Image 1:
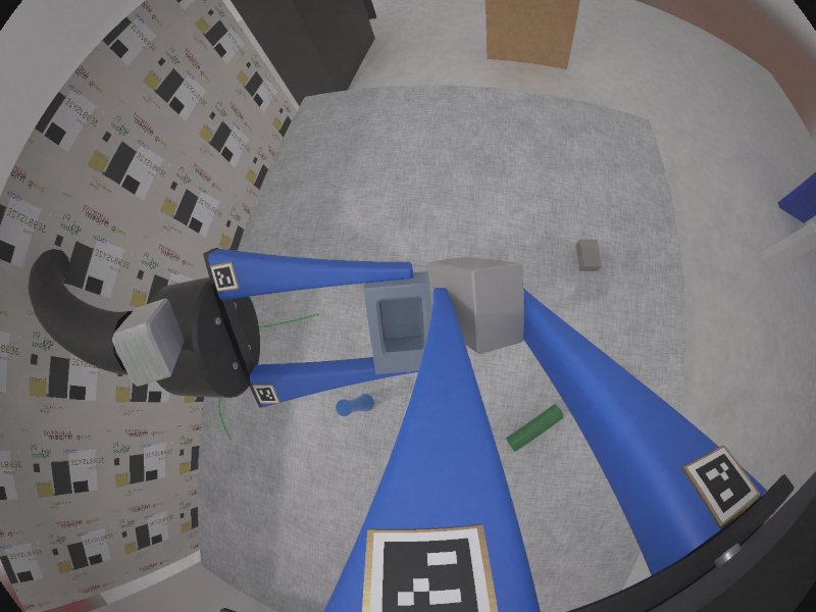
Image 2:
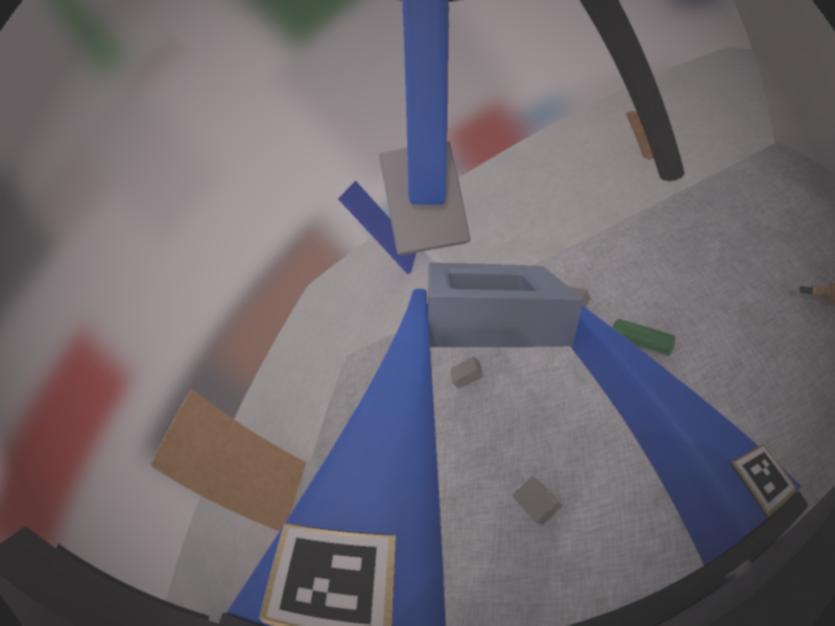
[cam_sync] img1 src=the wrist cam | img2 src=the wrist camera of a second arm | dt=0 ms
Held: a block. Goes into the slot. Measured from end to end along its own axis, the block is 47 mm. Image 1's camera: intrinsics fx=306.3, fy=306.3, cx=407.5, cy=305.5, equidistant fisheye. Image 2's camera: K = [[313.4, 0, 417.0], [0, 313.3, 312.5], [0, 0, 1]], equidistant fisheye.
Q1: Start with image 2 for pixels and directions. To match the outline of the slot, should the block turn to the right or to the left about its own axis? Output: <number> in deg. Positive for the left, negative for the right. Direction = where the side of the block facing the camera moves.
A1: 1

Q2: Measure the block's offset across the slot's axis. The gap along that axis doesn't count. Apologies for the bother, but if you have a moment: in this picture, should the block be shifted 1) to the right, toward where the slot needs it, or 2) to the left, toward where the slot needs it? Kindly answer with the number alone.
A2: 1
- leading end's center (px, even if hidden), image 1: [450, 290]
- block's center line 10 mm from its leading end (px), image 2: [429, 227]
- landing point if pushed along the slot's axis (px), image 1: [448, 286]
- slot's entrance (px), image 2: [491, 278]
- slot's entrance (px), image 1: [402, 327]
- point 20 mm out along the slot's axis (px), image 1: [404, 346]

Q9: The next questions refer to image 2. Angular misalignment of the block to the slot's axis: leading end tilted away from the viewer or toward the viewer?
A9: toward

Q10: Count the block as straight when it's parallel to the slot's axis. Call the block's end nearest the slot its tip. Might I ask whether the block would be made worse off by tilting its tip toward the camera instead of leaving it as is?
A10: Yes
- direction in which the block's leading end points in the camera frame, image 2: [0.19, 0.97, 0.16]

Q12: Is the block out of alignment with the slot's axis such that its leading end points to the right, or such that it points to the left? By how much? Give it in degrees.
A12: 13° right

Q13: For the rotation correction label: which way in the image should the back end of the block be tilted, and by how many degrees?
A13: Right, 13°

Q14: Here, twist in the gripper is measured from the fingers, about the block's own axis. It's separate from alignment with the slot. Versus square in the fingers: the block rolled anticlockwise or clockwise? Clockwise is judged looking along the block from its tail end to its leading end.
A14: anticlockwise
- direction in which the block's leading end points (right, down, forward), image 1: [-0.28, -0.19, 0.94]
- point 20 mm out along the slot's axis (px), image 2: [495, 227]
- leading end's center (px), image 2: [434, 248]

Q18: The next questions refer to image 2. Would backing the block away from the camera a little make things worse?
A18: Yes

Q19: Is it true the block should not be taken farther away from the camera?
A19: Yes
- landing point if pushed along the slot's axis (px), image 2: [433, 260]

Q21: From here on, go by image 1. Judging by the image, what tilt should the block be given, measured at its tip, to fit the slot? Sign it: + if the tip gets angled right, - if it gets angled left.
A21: 16°
